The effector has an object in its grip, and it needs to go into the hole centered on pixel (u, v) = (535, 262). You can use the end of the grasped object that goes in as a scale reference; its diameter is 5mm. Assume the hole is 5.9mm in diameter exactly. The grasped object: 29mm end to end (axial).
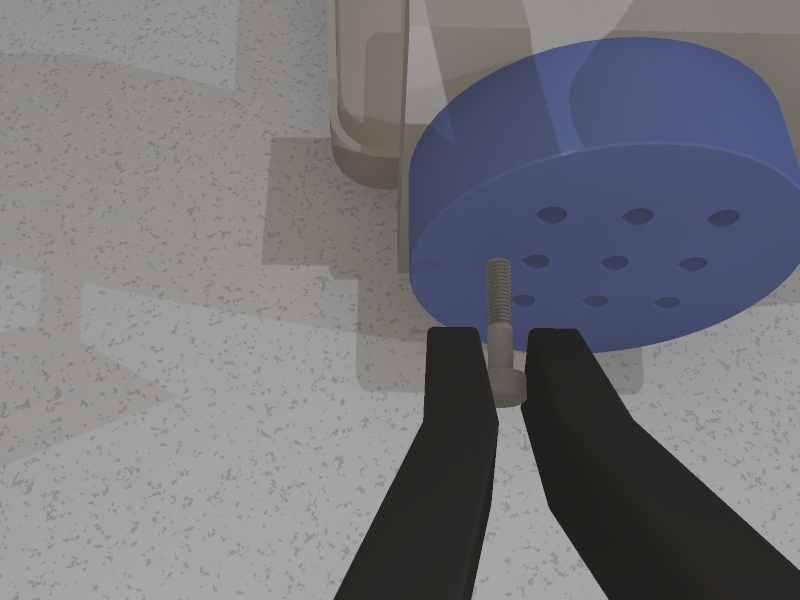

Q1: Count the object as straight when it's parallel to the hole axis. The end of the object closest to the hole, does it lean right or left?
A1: It leans right.
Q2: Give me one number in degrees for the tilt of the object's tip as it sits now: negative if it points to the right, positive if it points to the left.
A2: -2°
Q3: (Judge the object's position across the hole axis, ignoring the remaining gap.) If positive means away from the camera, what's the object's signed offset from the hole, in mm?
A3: -6 mm
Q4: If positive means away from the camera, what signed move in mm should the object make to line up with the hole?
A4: +6 mm
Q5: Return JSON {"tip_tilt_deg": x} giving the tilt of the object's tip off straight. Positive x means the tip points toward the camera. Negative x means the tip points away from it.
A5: {"tip_tilt_deg": 4}
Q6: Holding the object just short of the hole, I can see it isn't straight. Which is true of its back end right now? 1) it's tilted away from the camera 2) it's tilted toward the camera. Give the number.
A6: 1
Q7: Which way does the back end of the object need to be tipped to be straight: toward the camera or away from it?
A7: The back end needs to be tipped toward the camera.
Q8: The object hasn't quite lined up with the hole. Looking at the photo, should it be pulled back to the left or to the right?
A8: It should be pulled back to the right.
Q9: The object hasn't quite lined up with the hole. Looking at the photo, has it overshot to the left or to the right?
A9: It has overshot to the left.
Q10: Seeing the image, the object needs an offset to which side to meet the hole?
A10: The right
